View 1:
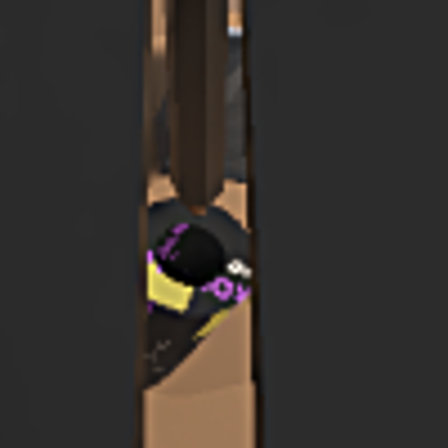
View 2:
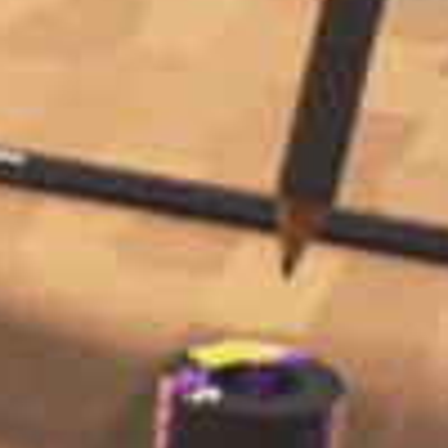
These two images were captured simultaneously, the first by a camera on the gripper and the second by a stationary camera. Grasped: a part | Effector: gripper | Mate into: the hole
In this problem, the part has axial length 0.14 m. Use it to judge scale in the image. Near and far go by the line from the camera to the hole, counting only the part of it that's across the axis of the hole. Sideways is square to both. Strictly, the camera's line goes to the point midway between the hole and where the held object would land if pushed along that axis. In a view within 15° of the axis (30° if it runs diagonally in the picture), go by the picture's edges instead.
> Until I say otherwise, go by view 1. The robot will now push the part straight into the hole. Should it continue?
Not yet. Swing the part's rear end 14° right and 9° farther from the camera, pivoting on its lower end. Move the part 3 mm right. Then guide it straight in.
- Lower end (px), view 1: x=197, y=215
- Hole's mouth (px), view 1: x=190, y=255
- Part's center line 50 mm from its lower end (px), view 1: x=196, y=44
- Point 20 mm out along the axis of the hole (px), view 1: x=231, y=203
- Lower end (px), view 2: x=284, y=280
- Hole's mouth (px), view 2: x=254, y=378
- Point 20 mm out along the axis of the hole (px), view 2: x=270, y=221
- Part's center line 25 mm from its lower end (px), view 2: x=334, y=77
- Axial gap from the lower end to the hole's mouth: 12 mm
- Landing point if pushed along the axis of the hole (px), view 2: x=275, y=375
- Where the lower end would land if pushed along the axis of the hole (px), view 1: x=174, y=246
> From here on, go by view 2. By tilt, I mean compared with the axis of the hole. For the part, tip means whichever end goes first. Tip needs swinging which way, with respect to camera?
Away from the camera.
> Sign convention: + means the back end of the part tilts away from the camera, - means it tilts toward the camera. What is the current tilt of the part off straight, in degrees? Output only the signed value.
+15
